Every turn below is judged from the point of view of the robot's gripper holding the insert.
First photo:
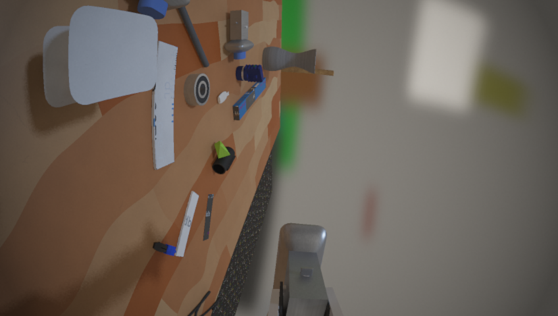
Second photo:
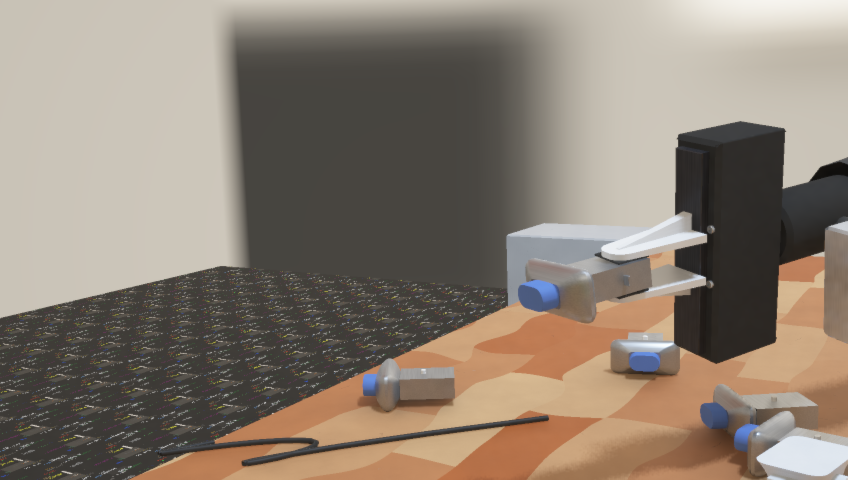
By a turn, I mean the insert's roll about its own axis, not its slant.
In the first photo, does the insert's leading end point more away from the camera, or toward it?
Away
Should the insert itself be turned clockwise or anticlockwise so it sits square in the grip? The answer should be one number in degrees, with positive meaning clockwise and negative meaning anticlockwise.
-7
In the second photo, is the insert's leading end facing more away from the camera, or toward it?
Toward
